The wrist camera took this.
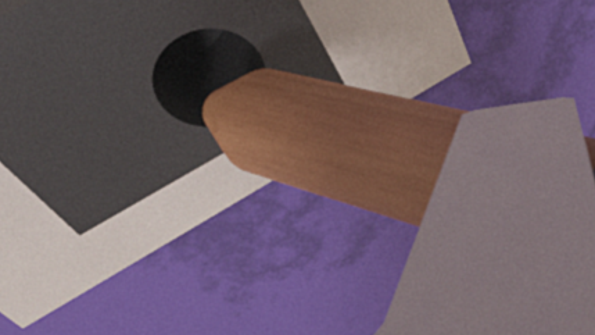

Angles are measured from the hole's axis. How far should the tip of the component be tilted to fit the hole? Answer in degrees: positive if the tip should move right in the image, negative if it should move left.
+29°

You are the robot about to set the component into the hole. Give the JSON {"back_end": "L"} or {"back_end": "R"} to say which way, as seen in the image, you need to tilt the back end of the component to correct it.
{"back_end": "L"}

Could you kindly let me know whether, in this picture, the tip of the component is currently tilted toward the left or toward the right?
The tip is tilted toward the left.

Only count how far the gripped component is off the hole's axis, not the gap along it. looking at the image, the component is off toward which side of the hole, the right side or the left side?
the left side

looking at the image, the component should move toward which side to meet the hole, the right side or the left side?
the right side
